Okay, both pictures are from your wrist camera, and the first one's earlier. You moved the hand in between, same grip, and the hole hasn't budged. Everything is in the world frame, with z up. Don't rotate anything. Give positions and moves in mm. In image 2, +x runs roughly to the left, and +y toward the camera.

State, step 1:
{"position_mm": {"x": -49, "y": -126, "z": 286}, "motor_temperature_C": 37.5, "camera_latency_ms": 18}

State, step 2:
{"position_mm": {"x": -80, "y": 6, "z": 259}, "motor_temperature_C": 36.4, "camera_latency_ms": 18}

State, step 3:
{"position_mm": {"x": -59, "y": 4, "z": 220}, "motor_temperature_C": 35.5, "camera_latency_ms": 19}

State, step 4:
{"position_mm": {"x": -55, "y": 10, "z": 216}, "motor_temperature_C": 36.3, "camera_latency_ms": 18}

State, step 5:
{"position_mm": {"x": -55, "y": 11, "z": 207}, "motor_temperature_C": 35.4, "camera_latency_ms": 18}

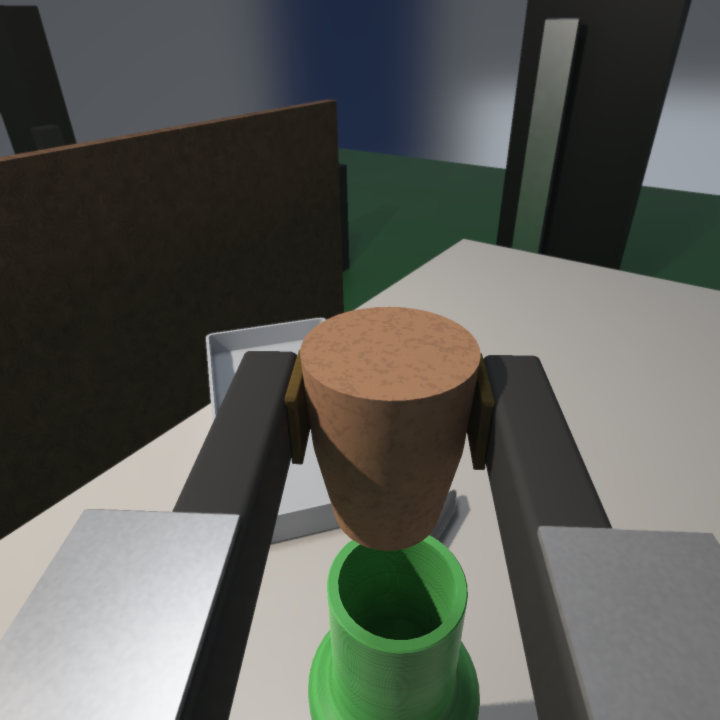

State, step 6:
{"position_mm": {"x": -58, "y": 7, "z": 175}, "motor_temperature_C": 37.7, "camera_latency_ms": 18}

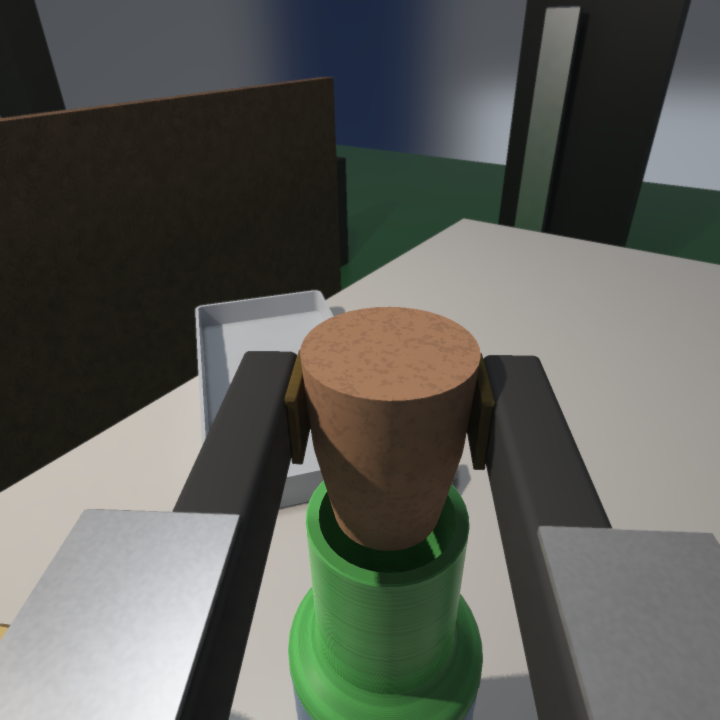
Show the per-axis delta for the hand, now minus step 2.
{"x": 22, "y": 1, "z": -84}
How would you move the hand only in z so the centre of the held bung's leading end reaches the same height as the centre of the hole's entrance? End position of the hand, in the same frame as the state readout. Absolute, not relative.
{"x": -58, "y": 7, "z": 173}
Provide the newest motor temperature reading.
37.7 C
